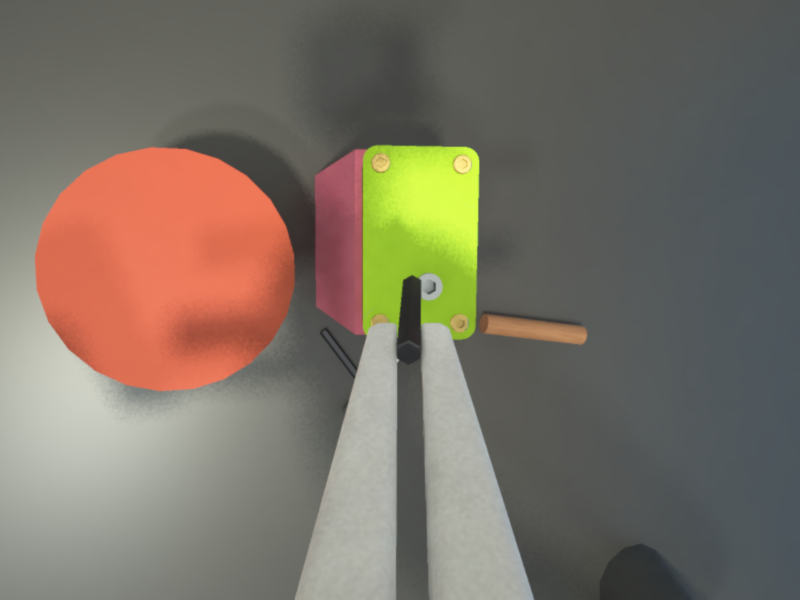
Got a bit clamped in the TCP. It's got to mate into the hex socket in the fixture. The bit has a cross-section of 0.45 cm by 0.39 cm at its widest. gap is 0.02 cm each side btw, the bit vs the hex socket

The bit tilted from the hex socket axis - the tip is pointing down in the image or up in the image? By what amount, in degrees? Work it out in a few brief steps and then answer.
Tip at [412, 284]
30 mm back along its center line: [408, 350]
If it were straight, that would be at [430, 298]
The difference has a component of 52.8 px down in the image
At about 6.06 px/mm, that's 52.8 / 6.06 = 8.7 mm
Its tail end leans asin(8.7 / 30) = 17° that way, so its tip points up in the image
Answer: Up, 17°
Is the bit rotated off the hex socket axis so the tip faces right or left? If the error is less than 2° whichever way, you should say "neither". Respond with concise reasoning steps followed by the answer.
Tip at [412, 284]
30 mm back along its center line: [408, 350]
If it were straight, that would be at [430, 298]
The difference has a component of 20.7 px left
At about 6.09 px/mm, that's 20.7 / 6.09 = 3.4 mm
Its tail end leans asin(3.4 / 30) = 7° that way, so its tip points right
Answer: Right
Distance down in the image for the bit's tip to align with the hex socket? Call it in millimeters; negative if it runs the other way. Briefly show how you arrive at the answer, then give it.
Tip at [412, 284], hex socket at [429, 286]
Gap along the axis ≈ 63.0 mm
Pushed straight in, it lands at [392, 269]
Its miss has a component of 17.8 px up in the image
Scale that way ≈ 3.15 px/mm
Offset = 17.8 / 3.15 = 5.7 mm
Answer: +5.7
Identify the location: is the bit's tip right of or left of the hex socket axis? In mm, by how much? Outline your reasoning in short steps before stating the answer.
Tip at [412, 284], hex socket at [429, 286]
Gap along the axis ≈ 63.0 mm
Pushed straight in, it lands at [392, 269]
Its miss has a component of 36.4 px left
Scale that way ≈ 3.14 px/mm
Offset = 36.4 / 3.14 = 11.6 mm
Answer: Left, 11.6 mm
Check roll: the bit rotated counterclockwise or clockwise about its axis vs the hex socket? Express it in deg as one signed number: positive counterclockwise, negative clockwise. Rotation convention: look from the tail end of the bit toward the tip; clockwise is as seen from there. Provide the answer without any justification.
+1
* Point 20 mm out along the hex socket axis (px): [437, 292]
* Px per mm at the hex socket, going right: 3.1
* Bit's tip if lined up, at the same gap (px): [466, 310]
